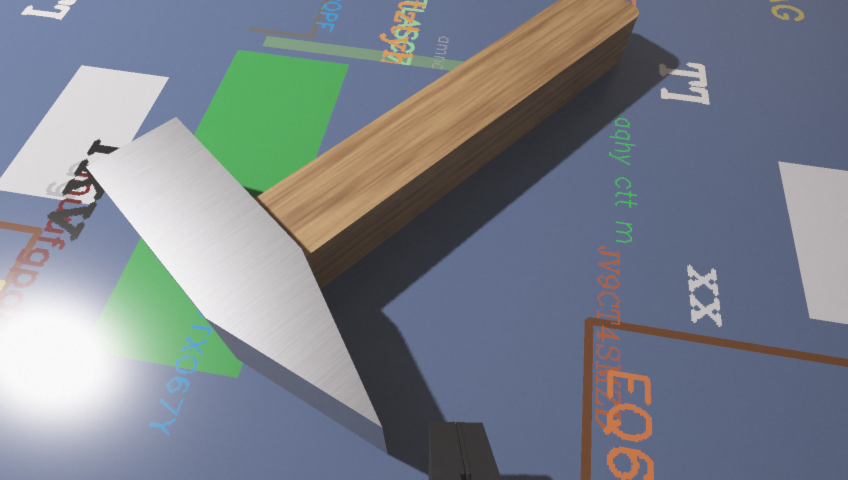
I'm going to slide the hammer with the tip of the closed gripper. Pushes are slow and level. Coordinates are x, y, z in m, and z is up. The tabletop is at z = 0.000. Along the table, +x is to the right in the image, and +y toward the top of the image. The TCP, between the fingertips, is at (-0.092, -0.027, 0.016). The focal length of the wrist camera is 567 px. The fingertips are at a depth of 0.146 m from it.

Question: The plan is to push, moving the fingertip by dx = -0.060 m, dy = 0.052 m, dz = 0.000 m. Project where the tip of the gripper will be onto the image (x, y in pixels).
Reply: (252, 280)

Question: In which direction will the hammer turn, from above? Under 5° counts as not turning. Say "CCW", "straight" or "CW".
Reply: CW
